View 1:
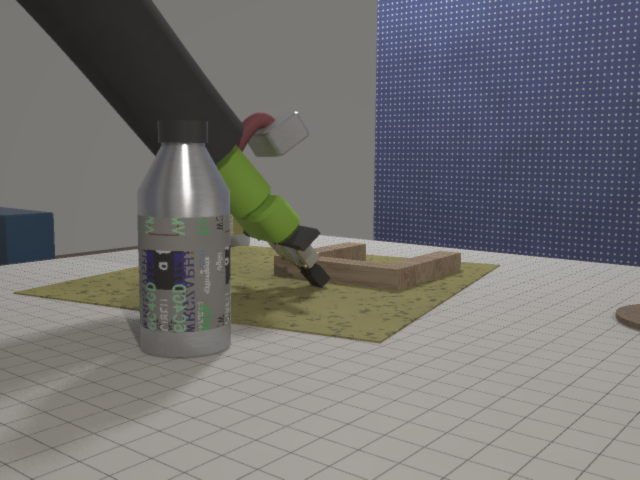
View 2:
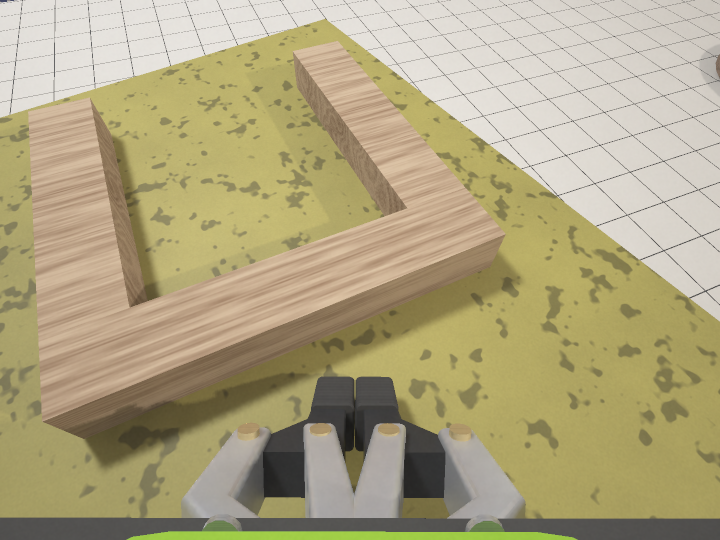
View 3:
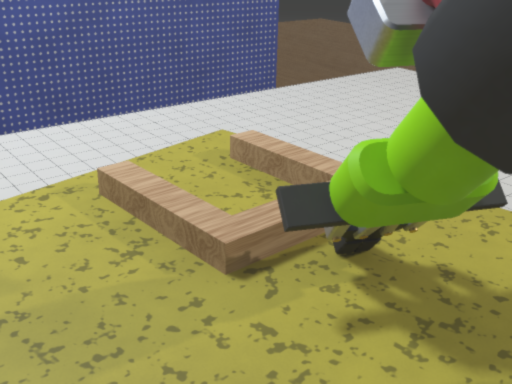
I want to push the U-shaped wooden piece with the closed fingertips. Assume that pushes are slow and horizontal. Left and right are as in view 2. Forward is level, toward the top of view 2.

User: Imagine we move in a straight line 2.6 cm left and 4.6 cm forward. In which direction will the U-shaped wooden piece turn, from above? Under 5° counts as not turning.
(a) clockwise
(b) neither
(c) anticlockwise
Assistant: b

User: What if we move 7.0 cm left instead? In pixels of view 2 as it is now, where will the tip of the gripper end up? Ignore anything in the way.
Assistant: (111, 396)

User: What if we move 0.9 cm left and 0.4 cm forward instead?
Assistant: (323, 383)
